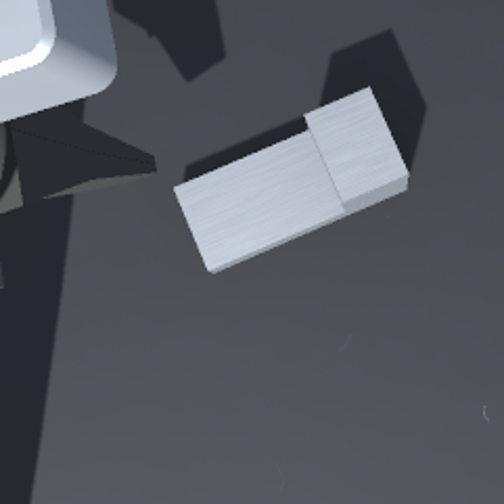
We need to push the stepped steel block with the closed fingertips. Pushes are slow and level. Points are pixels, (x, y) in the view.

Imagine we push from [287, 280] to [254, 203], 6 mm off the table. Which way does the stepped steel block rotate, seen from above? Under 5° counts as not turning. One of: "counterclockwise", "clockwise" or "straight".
clockwise
